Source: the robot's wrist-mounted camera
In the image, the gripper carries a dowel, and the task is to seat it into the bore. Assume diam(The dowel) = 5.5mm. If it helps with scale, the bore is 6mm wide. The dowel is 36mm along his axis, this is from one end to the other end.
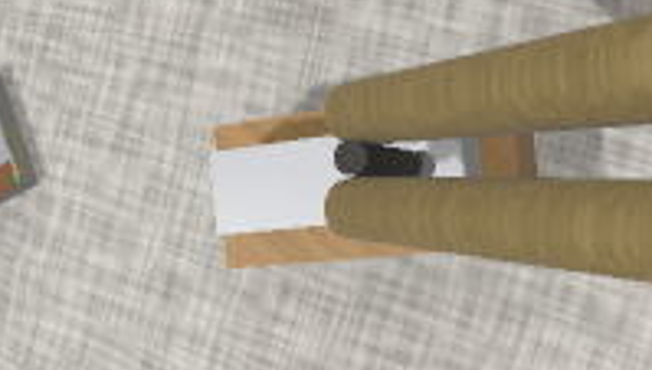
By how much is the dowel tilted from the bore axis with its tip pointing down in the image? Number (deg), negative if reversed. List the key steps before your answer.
Tip at (408, 164)
30 mm back along its center line: (361, 158)
If it were straight, that would be at (361, 159)
The difference has a component of 0.4 px up in the image
At about 6.45 px/mm, that's 0.4 / 6.45 = 0.1 mm
Its back end leans asin(0.1 / 30) = 0° that way
So: 0
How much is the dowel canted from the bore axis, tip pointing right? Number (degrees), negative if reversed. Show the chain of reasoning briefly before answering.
Tip at (408, 164)
30 mm back along its center line: (361, 158)
If it were straight, that would be at (361, 159)
The difference has a component of 0.0 px left
At about 5.97 px/mm, that's 0.0 / 5.97 = 0.0 mm
Its back end leans asin(0.0 / 30) = 0° that way
So: 0
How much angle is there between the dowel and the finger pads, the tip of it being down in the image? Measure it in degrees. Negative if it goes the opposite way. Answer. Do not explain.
+1
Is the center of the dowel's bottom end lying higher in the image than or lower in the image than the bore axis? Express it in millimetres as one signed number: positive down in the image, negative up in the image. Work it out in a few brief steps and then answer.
Tip at (408, 164), bore at (420, 166)
Gap along the axis ≈ 9.3 mm
Pushed straight in, it lands at (420, 166)
Its miss has a component of 0.1 px up in the image
Scale that way ≈ 5.24 px/mm
Offset = 0.1 / 5.24 = 0.0 mm
So: 0.0
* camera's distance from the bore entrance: 19.3 cm
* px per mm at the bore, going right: 4.9
